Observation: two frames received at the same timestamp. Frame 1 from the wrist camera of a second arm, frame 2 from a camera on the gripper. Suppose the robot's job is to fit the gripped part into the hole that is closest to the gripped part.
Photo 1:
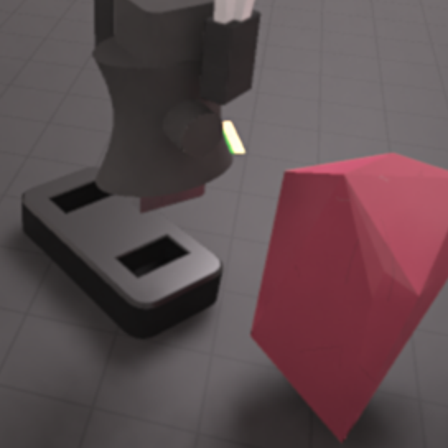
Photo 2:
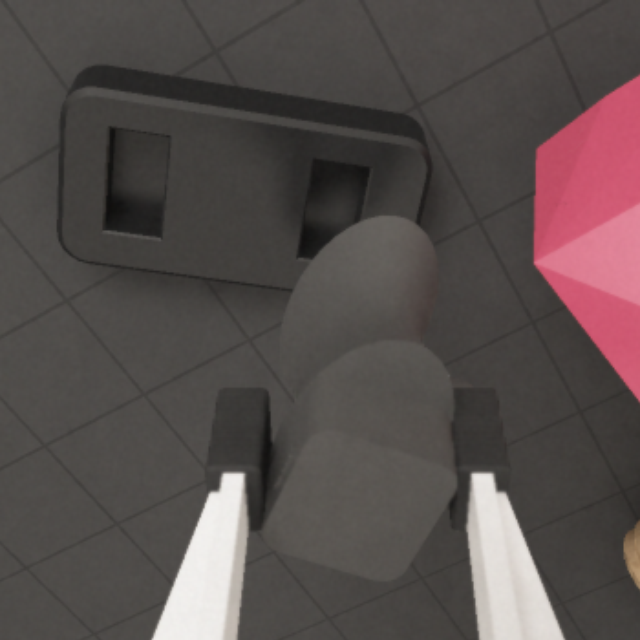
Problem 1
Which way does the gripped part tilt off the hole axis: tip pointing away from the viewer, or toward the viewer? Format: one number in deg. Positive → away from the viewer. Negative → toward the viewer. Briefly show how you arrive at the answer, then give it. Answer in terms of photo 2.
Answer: If it were straight, the gripped part would be seen about 29° from end-on
It's seen about 31° from end-on
Its back end leans 31 - 29 = 2° away from the viewer, so its tip points toward the viewer
Final answer: -2
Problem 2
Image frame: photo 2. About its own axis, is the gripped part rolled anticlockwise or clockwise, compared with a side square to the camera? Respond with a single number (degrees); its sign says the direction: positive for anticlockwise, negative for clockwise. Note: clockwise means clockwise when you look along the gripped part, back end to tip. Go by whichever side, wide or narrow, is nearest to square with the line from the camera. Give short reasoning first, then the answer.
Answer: Across its tip, its midline runs from [331, 280] to [382, 299]
Square to the camera, that would run from [329, 290] to [384, 290]
So it's rolled about 23° clockwise
Final answer: -23
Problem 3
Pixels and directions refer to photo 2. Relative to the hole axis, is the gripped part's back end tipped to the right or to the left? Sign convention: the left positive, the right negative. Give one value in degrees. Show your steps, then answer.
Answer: Tip at [357, 290]
50 mm back along its center line: [357, 469]
If it were straight, that would be at [375, 459]
The difference has a component of 18.1 px to the left
At about 7.01 px/mm, that's 18.1 / 7.01 = 2.6 mm
Its back end leans asin(2.6 / 50) = 3° that way, so its tip points to the right
Final answer: 3
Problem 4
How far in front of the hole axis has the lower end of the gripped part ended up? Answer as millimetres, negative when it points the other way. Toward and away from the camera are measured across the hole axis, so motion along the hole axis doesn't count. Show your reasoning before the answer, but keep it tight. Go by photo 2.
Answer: Photo 2: tip at [357, 290], hole at [333, 215]
Photo 1: tip at [163, 195], hole at [153, 255]
Let g be the gap along the axis, d the offset away from photo 2's camera, and s the offset to the right in photo 2
s ≈ 3.1 mm
In photo 2 it looks 13.4 mm out along the axis: 0.42 g + 0.91 d - 0.02 s = 13.4
In photo 1 it looks 17.2 mm out along the axis: 0.77 g - 0.55 d - 0.33 s = 17.2
Solving: g = 25.7 mm, d = 2.9 mm
Final answer: -2.9
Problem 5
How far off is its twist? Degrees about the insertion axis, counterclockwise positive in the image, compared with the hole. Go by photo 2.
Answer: -12
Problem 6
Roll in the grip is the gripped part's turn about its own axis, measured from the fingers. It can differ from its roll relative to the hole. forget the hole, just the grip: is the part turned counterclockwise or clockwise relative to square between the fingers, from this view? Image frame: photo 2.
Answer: clockwise
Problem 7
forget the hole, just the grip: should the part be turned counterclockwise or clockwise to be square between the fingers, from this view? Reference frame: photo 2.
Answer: counterclockwise
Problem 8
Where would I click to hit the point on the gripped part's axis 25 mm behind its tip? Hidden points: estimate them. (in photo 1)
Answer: [167, 118]
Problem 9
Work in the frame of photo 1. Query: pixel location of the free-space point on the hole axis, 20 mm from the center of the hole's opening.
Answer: [159, 203]
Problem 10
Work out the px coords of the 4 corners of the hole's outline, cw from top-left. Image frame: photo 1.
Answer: [115, 257], [167, 234], [189, 252], [137, 277]
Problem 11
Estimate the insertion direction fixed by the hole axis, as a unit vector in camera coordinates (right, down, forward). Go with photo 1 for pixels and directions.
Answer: [-0.01, 0.78, 0.63]
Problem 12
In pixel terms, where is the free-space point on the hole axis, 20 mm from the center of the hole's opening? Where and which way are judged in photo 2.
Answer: [337, 262]
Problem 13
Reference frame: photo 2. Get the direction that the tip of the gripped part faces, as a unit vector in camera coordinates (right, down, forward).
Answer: [0.00, -0.62, 0.79]
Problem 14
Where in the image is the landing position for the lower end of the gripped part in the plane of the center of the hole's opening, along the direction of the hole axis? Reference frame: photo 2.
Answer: [350, 227]
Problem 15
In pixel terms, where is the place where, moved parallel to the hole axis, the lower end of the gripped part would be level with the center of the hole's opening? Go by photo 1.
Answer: [155, 264]
